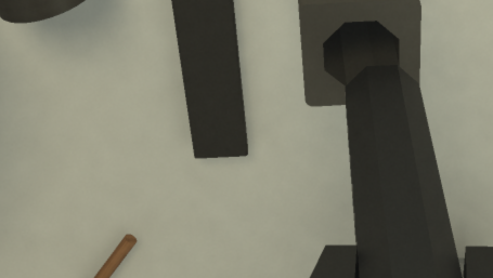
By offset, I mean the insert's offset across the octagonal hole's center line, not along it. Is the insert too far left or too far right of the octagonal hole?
right

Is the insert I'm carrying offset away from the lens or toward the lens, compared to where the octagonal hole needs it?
It's offset away from the lens.

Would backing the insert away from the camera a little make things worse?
Yes

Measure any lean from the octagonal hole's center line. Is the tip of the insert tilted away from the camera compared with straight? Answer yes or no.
yes
